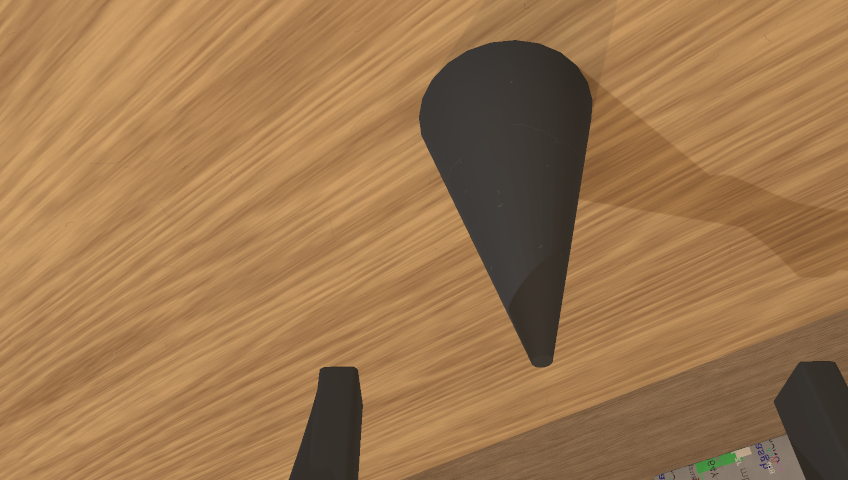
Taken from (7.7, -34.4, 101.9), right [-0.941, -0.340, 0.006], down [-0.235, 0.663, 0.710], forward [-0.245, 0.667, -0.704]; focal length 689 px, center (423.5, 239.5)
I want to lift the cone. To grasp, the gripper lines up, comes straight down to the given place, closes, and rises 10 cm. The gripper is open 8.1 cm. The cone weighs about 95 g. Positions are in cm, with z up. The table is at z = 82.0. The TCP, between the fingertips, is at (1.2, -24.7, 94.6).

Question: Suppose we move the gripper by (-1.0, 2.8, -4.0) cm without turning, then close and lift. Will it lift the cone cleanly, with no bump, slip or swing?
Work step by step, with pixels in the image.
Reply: Open fingertips: (376, 315) and (685, 312)
Their height above the table: 8.6 cm
Way in: clear.
The fingers overlap it by 1.6 cm from their tips.
Width at the pads: 1.3 cm
Once gripped, the pads press on it about 15° from head-on.
Weight: about 95 g
Center of mass: (512, 169), 0.1 cm horizontally from the middle of where it's gripped
The pads can hold that.
Answer: Yes.

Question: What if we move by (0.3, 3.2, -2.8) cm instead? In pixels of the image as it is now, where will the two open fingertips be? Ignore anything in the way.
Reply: (318, 354) and (643, 350)
